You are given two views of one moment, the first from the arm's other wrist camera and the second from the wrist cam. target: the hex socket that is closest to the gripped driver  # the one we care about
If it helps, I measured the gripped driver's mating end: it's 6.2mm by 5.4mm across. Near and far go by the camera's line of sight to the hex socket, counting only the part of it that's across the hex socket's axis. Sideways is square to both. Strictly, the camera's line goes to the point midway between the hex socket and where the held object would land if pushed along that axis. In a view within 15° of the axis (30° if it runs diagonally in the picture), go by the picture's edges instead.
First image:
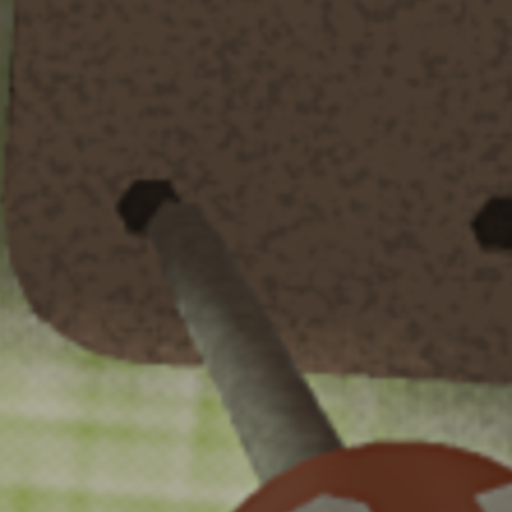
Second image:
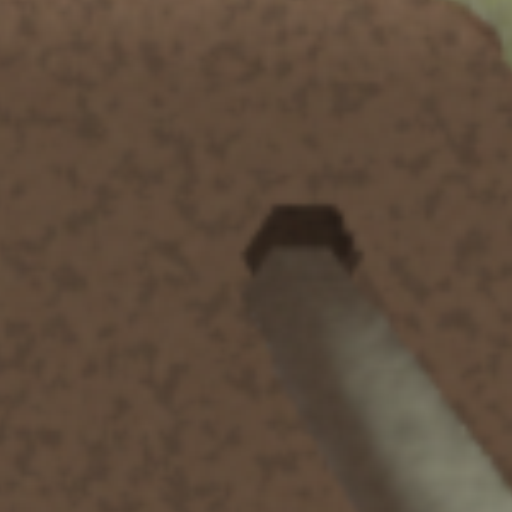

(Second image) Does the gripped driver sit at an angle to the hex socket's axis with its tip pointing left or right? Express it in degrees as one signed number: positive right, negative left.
+2
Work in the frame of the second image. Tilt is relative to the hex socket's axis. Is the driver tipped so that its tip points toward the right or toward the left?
Its tip points toward the right.
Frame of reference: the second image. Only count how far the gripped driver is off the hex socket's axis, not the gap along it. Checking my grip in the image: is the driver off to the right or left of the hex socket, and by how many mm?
Left, 2 mm
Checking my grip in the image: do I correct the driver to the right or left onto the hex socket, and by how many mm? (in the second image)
Right, 2 mm
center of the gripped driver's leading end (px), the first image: [177, 227]
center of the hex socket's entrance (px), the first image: [149, 208]
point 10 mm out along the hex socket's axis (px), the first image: [160, 238]
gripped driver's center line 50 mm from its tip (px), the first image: [285, 432]
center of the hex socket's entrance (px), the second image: [302, 256]
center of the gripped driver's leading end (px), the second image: [296, 295]
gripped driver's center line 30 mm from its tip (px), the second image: [414, 475]
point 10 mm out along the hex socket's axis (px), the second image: [343, 305]
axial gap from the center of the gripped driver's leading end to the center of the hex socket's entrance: 7 mm
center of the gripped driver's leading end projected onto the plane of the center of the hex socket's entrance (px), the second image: [269, 259]
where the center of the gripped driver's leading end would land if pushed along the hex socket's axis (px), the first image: [169, 207]
